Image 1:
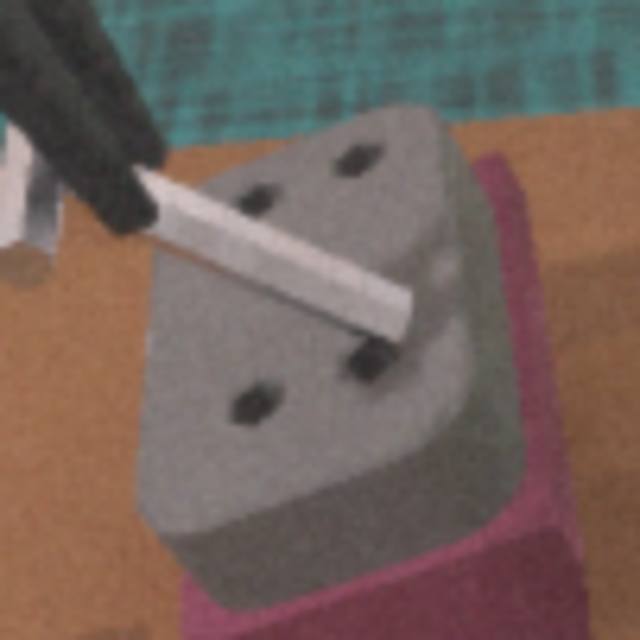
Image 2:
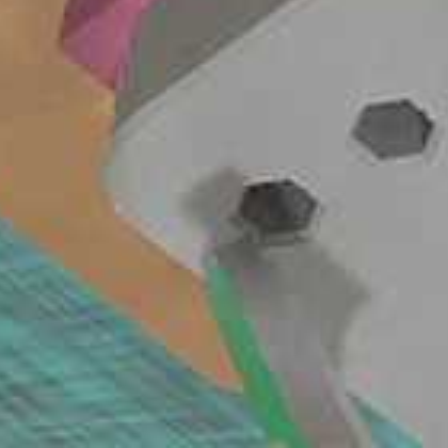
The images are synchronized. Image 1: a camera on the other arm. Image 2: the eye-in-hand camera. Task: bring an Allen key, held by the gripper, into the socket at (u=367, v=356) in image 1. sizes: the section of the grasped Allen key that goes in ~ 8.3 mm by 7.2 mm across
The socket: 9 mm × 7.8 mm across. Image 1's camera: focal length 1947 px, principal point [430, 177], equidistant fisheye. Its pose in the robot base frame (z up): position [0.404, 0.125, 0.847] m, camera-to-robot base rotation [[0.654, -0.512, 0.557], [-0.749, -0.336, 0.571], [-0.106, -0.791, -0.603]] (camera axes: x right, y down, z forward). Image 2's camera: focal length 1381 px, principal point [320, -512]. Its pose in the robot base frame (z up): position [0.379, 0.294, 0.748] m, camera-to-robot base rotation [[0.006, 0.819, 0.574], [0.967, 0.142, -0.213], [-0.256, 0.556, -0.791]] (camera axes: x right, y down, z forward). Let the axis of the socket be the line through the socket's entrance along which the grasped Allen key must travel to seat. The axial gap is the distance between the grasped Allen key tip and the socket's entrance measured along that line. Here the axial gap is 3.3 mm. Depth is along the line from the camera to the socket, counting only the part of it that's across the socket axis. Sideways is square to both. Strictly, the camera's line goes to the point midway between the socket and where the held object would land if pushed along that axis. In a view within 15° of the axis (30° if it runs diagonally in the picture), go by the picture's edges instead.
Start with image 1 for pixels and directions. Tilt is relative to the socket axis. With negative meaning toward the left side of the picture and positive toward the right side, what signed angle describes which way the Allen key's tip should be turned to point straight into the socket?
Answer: -29°
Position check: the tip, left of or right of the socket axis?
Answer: right
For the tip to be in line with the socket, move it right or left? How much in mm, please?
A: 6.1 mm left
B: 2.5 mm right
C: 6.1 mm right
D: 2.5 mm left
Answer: A
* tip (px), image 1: [399, 321]
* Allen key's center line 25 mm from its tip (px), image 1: [236, 247]
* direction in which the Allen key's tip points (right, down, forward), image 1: [0.81, 0.40, 0.43]
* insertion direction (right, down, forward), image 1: [0.42, 0.71, 0.57]
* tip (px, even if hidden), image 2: [237, 271]
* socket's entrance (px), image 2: [277, 214]
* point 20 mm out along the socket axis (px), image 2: [266, 396]
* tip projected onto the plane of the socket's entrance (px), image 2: [239, 244]
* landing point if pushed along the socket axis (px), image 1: [410, 337]
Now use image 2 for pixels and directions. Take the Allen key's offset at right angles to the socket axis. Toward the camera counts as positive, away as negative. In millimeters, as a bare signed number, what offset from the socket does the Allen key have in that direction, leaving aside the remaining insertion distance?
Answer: -4.9
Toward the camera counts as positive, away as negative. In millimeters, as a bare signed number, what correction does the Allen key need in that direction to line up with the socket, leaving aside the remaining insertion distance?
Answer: 4.9
